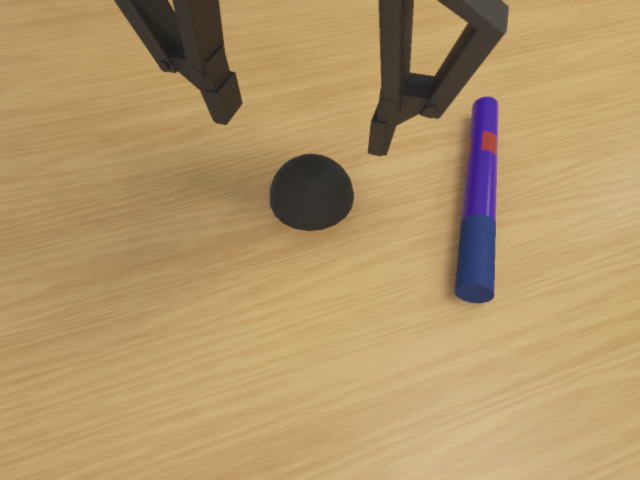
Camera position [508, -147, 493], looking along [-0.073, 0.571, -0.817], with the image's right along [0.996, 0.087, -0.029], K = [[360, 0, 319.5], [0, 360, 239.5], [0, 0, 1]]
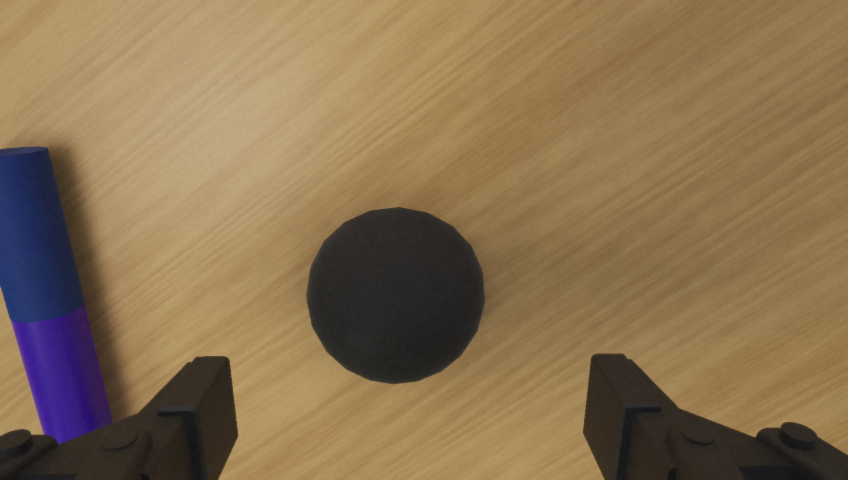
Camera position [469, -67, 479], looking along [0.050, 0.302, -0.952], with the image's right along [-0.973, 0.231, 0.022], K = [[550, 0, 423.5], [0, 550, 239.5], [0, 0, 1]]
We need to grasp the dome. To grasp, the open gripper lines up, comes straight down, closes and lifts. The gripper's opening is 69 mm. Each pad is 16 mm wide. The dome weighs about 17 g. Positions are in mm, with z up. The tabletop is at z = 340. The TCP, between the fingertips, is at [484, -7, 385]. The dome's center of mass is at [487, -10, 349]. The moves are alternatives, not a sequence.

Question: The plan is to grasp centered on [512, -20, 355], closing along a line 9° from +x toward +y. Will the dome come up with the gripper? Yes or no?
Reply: No

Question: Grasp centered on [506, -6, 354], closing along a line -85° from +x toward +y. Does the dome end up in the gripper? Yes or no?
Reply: No

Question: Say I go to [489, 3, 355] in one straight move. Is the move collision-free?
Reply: Yes

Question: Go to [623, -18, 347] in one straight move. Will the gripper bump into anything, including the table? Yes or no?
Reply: Yes

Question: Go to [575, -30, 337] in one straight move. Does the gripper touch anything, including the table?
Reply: Yes
